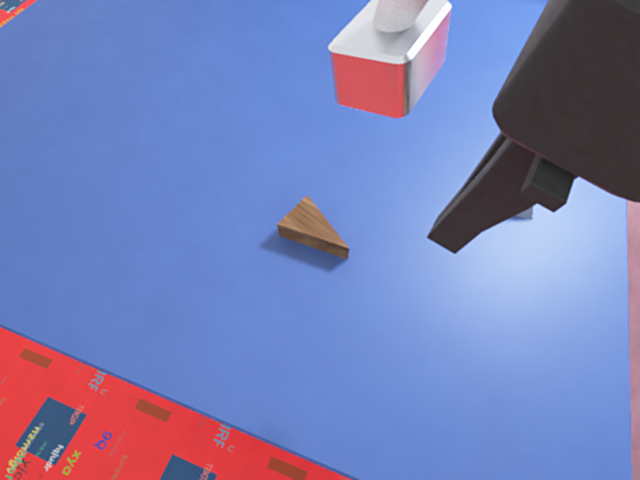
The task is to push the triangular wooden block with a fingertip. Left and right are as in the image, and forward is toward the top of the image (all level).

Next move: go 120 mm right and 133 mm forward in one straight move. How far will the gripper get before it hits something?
All the way
